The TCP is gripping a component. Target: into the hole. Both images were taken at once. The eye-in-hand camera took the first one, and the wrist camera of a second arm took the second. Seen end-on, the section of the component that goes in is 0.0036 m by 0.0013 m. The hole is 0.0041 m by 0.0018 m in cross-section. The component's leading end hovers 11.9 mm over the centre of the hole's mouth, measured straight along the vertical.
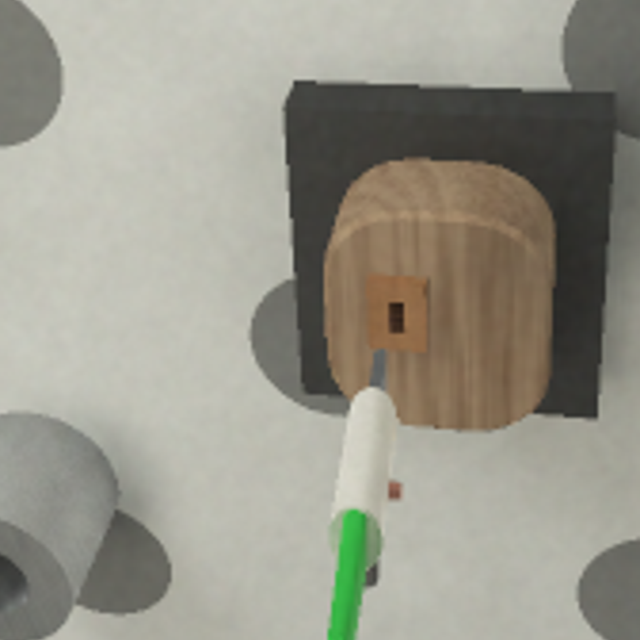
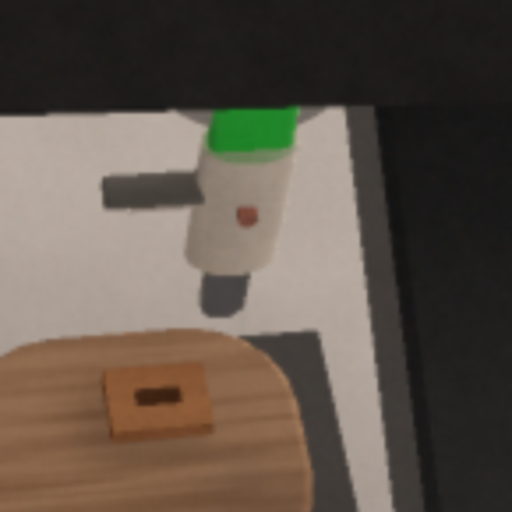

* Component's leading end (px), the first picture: (382, 355)
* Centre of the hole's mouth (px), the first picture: (396, 318)
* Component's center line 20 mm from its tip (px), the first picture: (361, 502)
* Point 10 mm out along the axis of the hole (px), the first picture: (384, 376)
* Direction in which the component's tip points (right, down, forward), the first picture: [0.16, -0.46, 0.88]
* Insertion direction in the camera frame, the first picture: [0.20, -0.45, 0.87]
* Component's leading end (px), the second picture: (219, 314)
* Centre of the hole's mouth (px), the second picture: (158, 396)
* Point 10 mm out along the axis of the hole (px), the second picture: (166, 330)
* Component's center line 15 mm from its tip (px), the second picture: (237, 210)
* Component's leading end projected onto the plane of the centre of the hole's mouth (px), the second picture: (206, 394)
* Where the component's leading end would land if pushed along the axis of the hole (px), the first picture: (397, 286)
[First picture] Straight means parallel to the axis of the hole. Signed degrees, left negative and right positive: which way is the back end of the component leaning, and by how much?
+2.6°
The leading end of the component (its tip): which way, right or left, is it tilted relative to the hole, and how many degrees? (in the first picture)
Left, 2.6°
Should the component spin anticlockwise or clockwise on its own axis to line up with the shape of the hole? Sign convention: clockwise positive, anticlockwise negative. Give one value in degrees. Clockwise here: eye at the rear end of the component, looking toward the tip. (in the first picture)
-1.2
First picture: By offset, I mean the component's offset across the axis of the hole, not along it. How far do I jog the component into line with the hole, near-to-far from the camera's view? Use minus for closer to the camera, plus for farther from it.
+4.2 mm
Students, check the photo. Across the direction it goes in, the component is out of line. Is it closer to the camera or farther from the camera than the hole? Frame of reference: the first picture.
Closer
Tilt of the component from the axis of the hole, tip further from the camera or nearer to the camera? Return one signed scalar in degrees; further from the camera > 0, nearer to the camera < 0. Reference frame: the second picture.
2.6
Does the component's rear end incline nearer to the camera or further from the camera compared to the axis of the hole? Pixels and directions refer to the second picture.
Nearer
